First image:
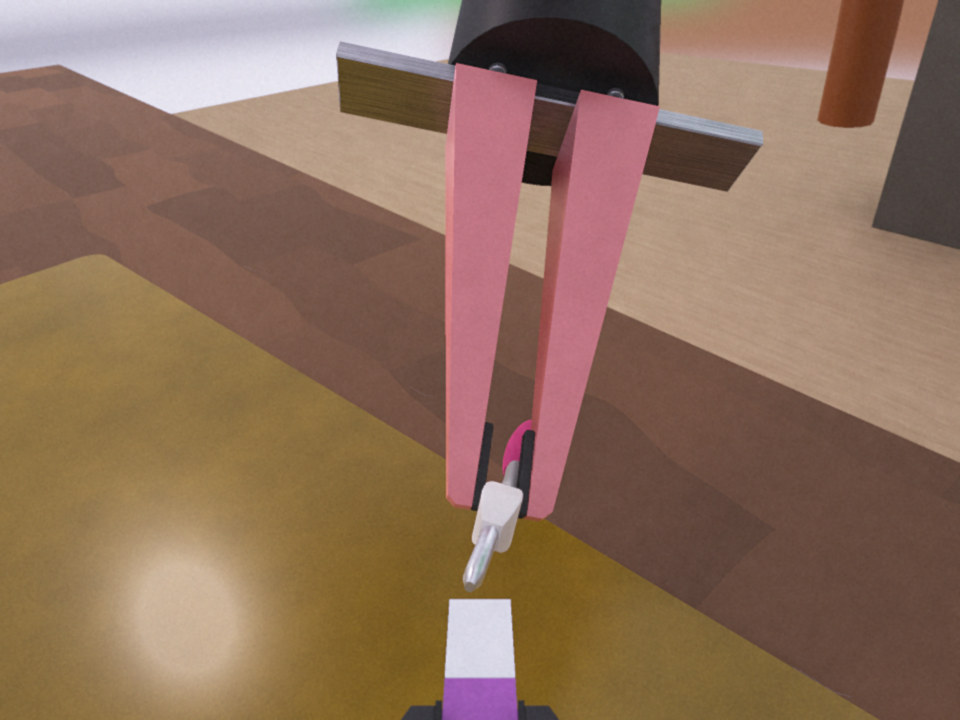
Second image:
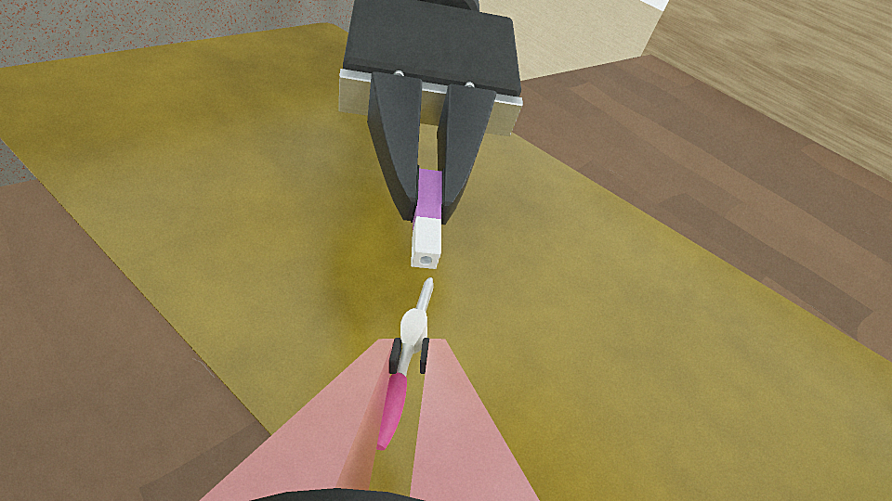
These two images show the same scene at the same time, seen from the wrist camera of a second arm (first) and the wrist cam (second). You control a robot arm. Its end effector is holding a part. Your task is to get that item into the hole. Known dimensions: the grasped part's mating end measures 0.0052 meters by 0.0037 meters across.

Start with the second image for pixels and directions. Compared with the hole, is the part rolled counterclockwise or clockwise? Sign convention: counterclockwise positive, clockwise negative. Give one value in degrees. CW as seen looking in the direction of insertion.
11

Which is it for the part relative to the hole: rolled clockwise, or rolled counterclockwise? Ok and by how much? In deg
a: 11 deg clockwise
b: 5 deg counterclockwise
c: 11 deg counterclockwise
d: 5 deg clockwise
c

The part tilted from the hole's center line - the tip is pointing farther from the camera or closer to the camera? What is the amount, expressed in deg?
farther, 3 deg

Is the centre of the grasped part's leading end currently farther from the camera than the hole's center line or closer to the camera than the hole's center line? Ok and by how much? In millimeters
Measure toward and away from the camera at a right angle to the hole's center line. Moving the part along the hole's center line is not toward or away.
closer, 0.6 mm

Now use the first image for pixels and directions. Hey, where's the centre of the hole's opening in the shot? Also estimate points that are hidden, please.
(479, 625)

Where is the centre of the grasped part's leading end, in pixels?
(469, 586)

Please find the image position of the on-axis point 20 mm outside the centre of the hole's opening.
(479, 553)

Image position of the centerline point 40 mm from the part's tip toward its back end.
(513, 474)

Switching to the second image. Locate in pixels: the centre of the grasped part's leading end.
(430, 279)

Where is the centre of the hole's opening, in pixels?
(425, 260)

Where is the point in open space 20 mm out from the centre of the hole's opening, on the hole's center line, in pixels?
(424, 306)

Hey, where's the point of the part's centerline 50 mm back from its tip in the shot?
(390, 403)

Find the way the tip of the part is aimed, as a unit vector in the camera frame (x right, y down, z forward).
[0.24, -0.76, 0.60]

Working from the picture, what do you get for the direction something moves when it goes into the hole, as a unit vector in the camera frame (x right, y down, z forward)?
[0.00, -0.83, 0.56]

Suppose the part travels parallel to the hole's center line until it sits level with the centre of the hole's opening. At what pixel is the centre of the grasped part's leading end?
(431, 259)

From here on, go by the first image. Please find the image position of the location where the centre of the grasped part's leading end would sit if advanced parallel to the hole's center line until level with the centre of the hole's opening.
(468, 621)

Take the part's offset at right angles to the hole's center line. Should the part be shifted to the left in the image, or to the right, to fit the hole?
It should be shifted to the right.

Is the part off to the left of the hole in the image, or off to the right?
It's off to the left.
